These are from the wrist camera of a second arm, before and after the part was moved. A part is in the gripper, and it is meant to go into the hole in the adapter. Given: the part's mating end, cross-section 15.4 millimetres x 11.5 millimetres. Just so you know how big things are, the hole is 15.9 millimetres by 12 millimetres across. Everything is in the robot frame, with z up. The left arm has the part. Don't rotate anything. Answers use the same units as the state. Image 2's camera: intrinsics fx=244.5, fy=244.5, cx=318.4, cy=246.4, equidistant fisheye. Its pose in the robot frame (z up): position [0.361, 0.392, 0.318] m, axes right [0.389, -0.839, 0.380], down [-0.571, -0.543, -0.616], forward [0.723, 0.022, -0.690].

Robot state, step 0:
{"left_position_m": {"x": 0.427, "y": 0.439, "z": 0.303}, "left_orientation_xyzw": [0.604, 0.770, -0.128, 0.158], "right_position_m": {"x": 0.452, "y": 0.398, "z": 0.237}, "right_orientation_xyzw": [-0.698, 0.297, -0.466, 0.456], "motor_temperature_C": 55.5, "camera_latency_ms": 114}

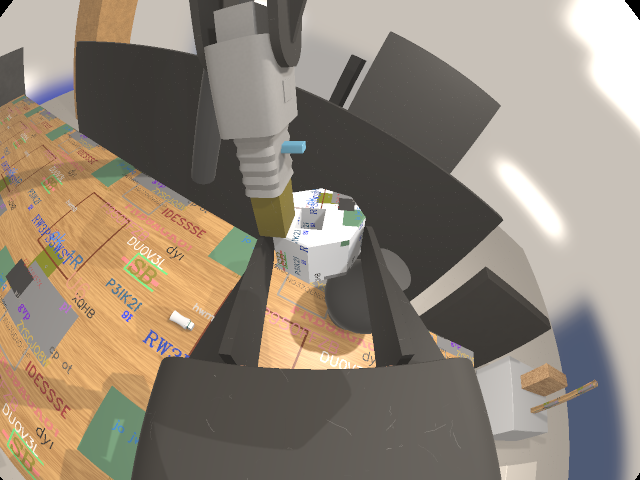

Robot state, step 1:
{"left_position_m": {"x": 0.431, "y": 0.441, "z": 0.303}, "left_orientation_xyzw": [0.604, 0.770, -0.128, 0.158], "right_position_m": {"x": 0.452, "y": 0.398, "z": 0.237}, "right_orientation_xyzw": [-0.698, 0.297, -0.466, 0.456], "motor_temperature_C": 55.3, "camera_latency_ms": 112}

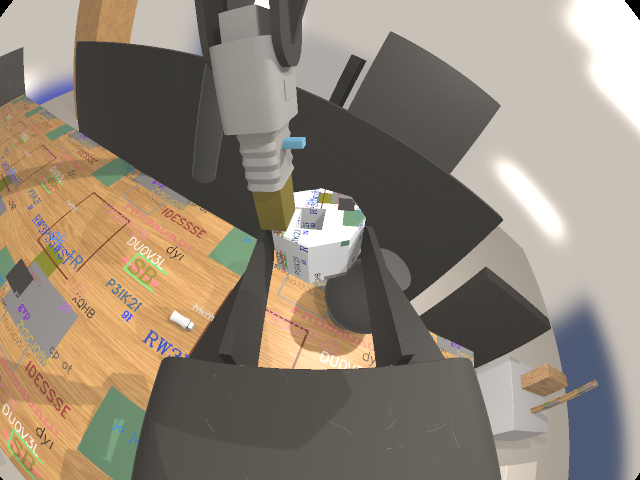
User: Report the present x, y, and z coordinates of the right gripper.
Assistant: {"x": 0.452, "y": 0.398, "z": 0.237}
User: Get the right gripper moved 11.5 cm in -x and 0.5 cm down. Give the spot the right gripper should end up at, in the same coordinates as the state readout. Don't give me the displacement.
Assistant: {"x": 0.337, "y": 0.398, "z": 0.232}
